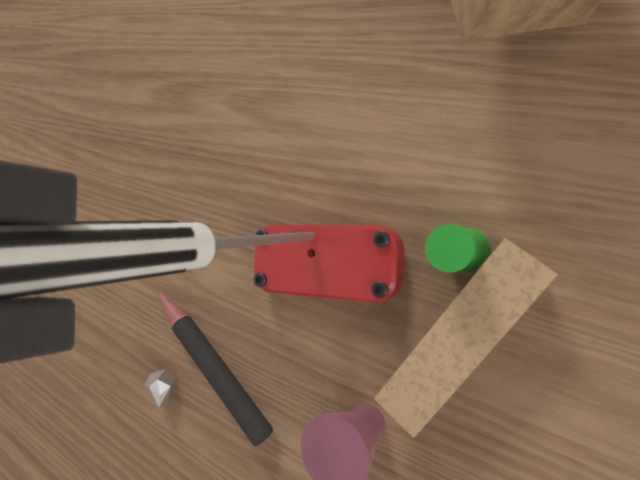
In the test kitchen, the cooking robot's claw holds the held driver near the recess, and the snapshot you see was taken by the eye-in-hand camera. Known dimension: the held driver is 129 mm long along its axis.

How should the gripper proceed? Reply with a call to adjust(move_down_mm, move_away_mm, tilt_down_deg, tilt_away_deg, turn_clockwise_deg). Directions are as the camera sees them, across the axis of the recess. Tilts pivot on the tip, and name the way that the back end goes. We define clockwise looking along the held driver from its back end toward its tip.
adjust(7.1, 0.1, -5, 0, 3)
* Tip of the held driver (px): (312, 236)
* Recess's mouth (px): (311, 253)
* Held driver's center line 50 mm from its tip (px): (231, 242)
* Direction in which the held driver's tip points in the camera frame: [0.47, -0.06, 0.88]
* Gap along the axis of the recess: 0.03 cm
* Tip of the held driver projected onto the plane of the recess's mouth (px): (312, 236)
